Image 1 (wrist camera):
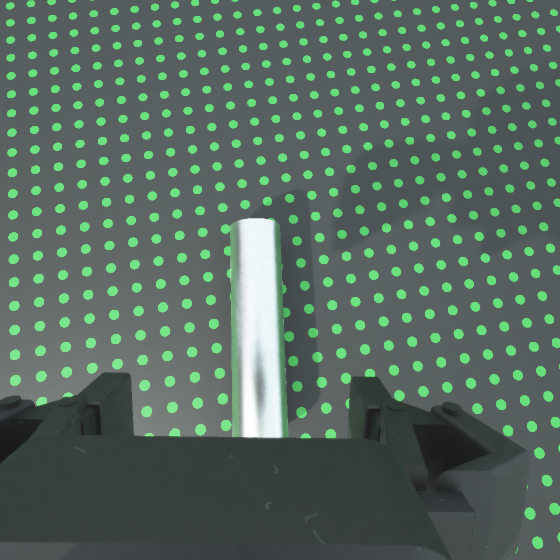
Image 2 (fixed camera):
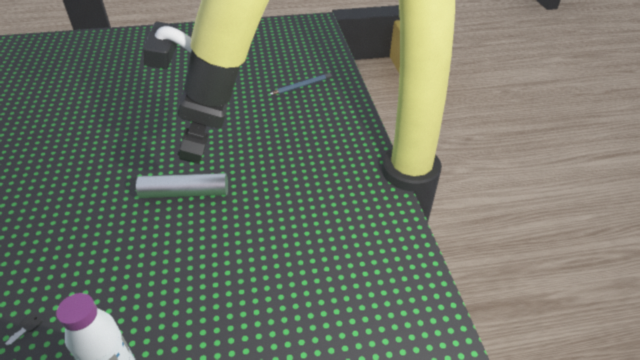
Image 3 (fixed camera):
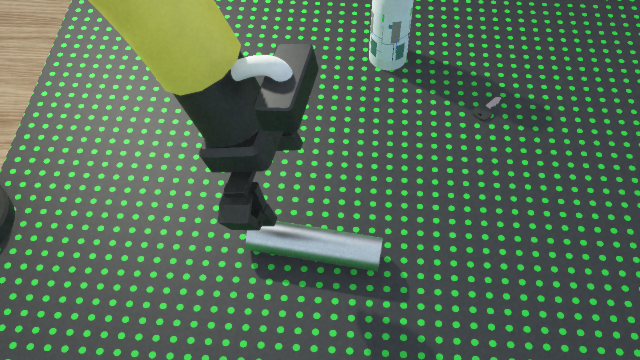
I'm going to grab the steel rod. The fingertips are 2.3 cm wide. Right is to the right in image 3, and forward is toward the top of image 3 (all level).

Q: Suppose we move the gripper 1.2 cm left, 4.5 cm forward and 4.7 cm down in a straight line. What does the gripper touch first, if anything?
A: Nothing
